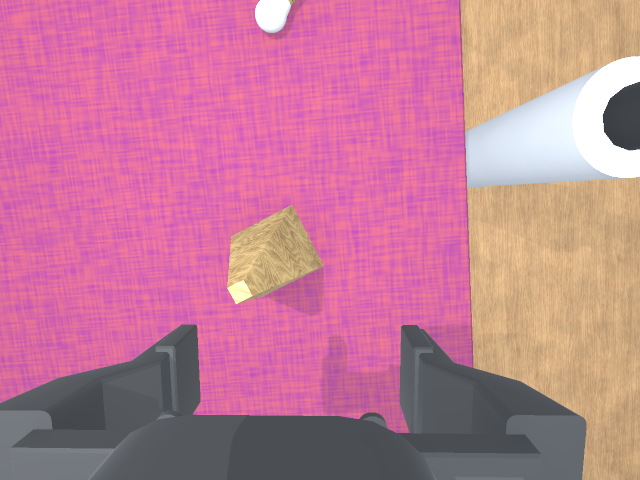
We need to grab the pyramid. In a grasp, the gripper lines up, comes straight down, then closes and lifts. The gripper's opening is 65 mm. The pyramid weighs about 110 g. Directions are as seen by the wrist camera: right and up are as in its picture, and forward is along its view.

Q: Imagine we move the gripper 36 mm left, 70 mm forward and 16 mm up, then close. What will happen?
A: It's held firmly, and lifts cleanly.

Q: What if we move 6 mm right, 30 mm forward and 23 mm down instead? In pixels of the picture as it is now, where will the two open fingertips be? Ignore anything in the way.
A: (238, 396) and (399, 397)

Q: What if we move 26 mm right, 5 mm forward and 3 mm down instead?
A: (282, 367) and (475, 368)

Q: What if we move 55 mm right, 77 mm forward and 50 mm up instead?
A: (349, 222) and (472, 222)

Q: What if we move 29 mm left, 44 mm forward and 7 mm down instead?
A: (167, 346) and (312, 346)

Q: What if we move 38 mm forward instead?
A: (228, 333) and (380, 334)

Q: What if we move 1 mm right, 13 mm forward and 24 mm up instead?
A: (213, 284) and (394, 284)

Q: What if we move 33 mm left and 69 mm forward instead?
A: (178, 319) and (305, 320)

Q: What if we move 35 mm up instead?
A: (199, 257) and (399, 257)
